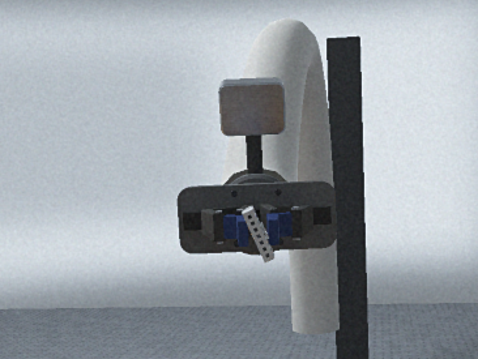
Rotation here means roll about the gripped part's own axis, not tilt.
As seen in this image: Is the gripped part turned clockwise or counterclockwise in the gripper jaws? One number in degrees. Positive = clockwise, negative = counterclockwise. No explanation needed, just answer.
-22
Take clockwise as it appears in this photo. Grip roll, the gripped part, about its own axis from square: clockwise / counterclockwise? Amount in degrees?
Counterclockwise, 22°
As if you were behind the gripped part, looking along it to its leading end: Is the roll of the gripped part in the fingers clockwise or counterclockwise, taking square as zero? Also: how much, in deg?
Clockwise, 22°
